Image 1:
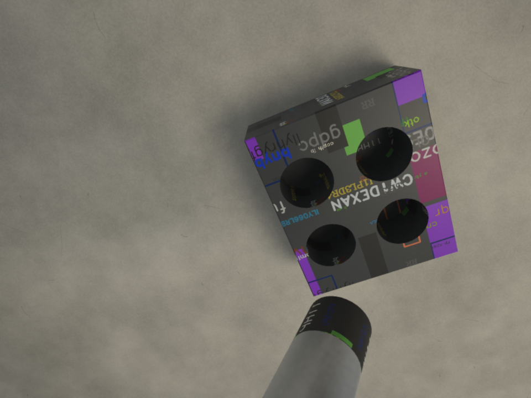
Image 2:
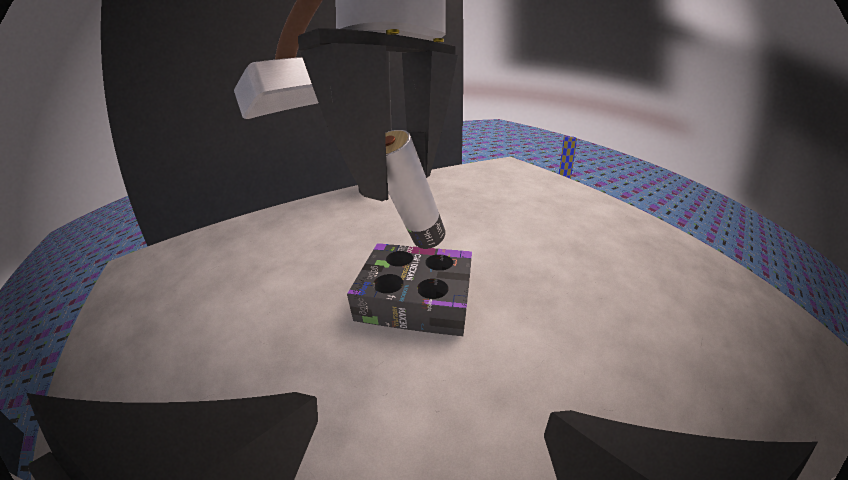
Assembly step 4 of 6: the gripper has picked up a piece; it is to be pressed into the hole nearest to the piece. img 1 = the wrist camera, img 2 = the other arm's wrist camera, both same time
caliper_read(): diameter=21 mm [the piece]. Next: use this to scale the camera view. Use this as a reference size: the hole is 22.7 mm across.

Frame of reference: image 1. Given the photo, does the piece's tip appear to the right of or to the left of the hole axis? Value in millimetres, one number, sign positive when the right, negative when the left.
-5

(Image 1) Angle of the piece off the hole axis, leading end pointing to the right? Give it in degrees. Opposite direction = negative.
23

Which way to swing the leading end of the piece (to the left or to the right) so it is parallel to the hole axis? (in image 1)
Left

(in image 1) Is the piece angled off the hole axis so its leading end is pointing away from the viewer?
Yes

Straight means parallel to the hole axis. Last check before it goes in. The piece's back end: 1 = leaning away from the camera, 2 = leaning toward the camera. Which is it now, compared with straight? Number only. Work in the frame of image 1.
2

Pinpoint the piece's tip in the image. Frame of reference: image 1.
[339, 322]

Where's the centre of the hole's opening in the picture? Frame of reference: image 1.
[330, 245]

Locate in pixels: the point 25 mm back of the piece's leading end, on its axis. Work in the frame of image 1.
[315, 383]

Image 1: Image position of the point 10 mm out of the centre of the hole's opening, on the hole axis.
[334, 258]

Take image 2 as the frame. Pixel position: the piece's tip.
[429, 235]

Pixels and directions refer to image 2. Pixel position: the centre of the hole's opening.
[432, 288]

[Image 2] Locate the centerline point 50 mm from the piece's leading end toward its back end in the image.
[402, 174]

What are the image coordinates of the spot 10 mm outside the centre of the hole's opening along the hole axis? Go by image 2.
[432, 277]

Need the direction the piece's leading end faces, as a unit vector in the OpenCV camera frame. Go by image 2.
[0.28, 0.60, 0.75]

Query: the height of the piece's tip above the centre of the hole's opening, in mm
46 mm

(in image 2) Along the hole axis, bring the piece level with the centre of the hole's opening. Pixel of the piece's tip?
[429, 292]

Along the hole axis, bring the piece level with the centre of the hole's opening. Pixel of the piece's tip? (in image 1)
[320, 246]

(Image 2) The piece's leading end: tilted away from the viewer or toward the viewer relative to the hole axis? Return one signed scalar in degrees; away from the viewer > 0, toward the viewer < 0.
21

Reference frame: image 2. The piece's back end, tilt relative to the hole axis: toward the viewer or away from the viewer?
Toward

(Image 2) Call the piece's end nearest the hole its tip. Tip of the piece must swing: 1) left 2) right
1

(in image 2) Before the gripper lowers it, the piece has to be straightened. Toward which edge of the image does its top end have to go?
Right
